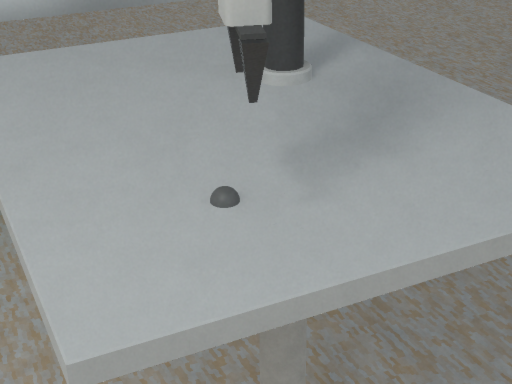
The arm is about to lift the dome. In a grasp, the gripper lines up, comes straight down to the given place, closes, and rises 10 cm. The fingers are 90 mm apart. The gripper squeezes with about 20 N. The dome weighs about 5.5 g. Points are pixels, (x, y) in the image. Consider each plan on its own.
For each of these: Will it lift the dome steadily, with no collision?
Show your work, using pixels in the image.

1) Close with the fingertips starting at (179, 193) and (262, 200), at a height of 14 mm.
Way in: clear.
Between the pads: nothing. They close 6 mm to the side of it.
Answer: No

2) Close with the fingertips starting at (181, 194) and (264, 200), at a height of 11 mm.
Way in: clear.
The fingers overlap it by 1 mm from their tips.
They only catch its edge, so the first finger pushes it aside.
Answer: No
